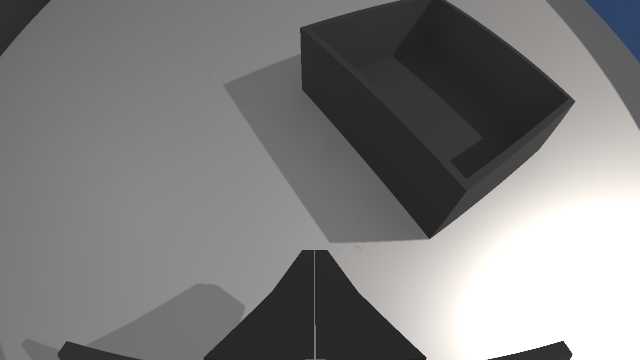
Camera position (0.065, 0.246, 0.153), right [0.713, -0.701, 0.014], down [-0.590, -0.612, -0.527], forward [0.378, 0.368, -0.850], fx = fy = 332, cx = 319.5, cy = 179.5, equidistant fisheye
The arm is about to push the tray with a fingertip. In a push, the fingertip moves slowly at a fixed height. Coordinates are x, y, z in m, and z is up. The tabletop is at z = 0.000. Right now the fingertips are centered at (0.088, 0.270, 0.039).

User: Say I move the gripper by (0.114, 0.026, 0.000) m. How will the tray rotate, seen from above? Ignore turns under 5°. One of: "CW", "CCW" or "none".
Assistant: none

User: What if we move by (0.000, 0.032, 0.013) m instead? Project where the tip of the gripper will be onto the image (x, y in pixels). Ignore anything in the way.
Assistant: (251, 193)

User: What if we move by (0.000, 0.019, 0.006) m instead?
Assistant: (277, 226)

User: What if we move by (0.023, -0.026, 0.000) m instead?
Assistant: (410, 274)

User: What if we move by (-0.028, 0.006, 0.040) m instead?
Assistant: (210, 280)

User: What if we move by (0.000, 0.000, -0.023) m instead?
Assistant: (314, 284)

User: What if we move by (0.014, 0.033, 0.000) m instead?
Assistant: (281, 187)
